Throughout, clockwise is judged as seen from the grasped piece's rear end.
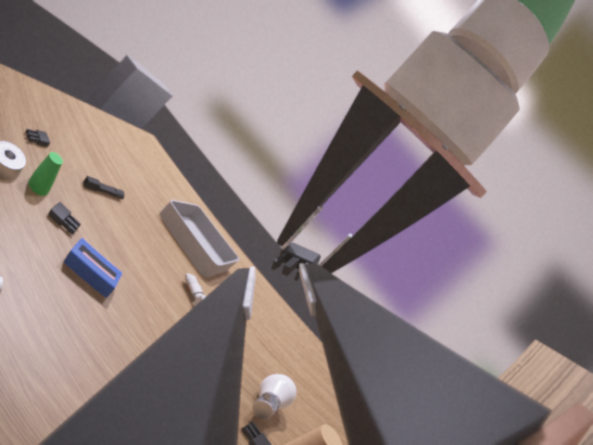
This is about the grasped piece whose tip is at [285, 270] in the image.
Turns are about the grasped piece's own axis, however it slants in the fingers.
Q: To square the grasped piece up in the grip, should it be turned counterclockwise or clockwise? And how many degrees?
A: counterclockwise, 24 degrees
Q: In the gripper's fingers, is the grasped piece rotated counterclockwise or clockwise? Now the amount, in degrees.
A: clockwise, 24 degrees
